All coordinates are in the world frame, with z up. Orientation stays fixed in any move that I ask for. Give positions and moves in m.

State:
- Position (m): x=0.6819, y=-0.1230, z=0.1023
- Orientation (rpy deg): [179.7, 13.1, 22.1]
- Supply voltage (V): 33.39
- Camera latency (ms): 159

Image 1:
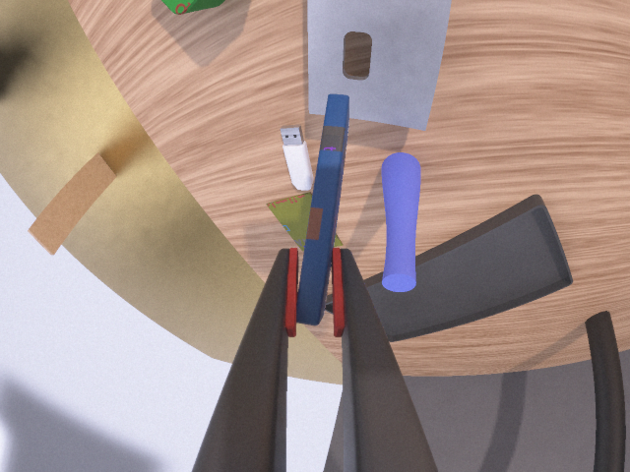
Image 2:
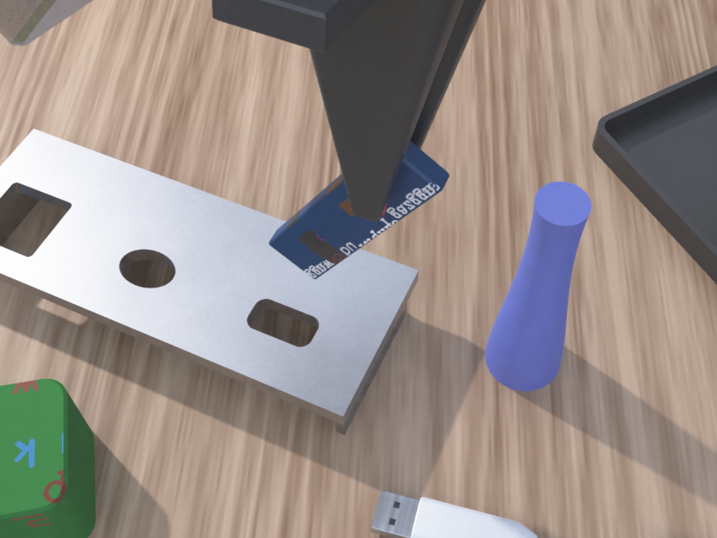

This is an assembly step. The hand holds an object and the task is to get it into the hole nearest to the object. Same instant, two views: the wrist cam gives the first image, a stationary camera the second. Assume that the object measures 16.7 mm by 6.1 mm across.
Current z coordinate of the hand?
0.1023
